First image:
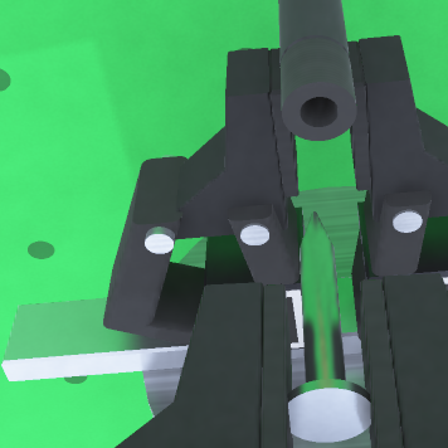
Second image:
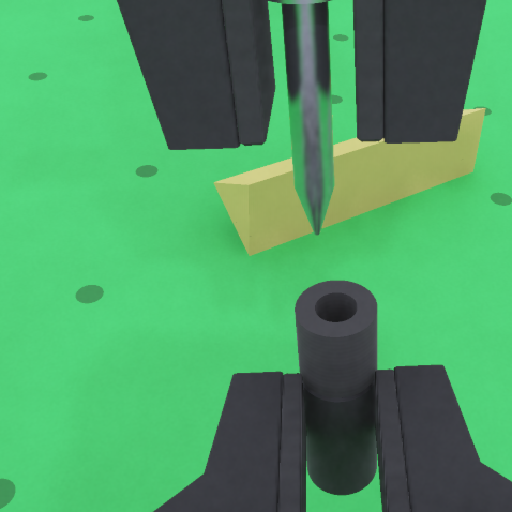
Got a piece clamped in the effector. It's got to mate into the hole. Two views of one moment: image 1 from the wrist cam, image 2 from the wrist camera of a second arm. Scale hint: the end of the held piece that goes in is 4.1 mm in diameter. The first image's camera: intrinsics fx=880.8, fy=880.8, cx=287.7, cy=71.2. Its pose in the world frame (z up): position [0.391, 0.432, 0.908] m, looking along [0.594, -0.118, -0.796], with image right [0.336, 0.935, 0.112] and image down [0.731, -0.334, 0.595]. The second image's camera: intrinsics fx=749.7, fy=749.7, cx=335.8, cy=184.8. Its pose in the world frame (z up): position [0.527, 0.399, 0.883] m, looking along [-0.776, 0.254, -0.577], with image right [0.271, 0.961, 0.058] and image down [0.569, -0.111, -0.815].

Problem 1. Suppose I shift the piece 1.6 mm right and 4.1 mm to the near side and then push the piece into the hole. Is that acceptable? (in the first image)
Yes. It's already straight, so go ahead.

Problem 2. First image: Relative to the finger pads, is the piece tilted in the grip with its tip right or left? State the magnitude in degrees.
left, 0.7°
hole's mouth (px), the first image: (319, 112)
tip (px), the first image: (314, 213)
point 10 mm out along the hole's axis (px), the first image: (323, 162)
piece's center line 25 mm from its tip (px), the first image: (326, 393)
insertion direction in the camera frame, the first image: [-0.02, -0.58, 0.81]
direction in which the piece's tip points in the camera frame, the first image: [-0.02, -0.58, 0.81]
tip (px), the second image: (317, 233)
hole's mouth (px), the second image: (336, 307)
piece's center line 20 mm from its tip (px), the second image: (307, 56)
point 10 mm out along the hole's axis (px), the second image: (333, 241)
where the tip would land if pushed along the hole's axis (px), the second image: (322, 332)
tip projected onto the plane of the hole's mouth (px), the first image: (309, 137)

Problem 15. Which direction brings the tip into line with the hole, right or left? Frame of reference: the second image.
right
